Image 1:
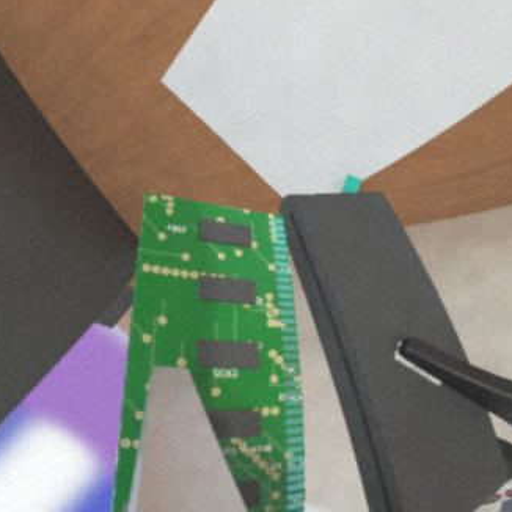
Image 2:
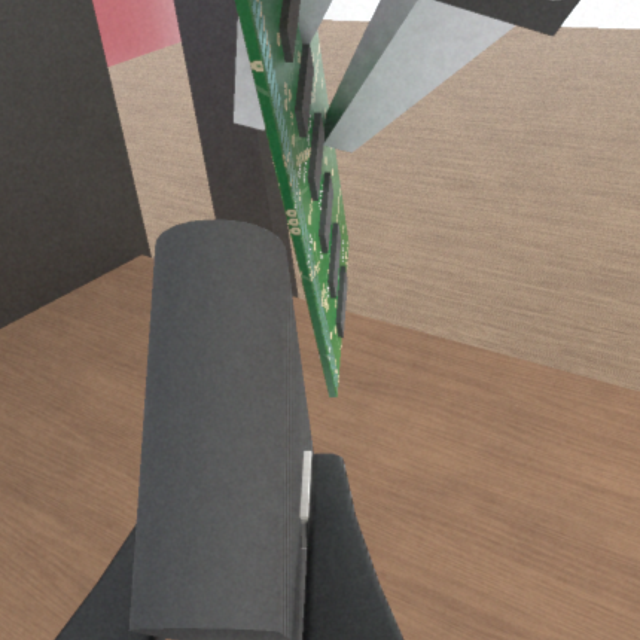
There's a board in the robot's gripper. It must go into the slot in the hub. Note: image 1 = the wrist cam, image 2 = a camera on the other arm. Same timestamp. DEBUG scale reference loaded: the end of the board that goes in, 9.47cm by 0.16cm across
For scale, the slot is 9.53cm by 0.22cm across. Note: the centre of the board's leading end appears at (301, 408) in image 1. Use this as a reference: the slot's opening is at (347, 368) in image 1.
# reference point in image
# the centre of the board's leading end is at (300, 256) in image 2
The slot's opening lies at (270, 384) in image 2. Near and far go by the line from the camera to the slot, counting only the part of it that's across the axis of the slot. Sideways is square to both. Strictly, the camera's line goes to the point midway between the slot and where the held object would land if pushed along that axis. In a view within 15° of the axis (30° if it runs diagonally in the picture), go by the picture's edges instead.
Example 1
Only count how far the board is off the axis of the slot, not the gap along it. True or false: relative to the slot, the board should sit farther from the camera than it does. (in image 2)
True

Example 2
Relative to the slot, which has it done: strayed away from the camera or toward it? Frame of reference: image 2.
toward

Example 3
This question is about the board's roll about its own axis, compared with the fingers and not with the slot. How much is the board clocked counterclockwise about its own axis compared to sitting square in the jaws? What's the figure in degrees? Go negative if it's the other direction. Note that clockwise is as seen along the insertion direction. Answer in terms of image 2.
-26

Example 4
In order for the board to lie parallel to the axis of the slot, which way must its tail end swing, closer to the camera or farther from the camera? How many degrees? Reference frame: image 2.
Closer, 9°

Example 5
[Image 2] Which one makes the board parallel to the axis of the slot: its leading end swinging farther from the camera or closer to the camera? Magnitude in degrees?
Farther, 9°

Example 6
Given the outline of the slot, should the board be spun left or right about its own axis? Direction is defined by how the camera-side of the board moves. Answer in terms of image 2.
Right

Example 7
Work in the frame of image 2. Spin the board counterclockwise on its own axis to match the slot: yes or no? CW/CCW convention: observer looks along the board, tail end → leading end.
Yes

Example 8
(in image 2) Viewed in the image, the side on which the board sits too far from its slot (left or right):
Right

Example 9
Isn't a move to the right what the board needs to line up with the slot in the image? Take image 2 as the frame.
No

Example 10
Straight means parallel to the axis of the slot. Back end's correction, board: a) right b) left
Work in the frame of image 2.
b
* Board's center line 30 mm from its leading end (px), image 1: (151, 408)
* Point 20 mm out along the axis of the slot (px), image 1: (272, 387)
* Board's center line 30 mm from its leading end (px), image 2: (317, 99)
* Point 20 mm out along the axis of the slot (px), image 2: (272, 258)
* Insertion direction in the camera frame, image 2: [-0.01, 0.94, -0.35]
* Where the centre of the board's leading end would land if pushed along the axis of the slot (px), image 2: (299, 370)
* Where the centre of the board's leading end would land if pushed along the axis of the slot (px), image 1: (366, 387)

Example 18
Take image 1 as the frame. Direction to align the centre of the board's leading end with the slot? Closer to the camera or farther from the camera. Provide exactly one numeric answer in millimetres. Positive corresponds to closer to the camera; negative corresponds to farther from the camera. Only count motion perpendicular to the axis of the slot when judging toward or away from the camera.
-5.3
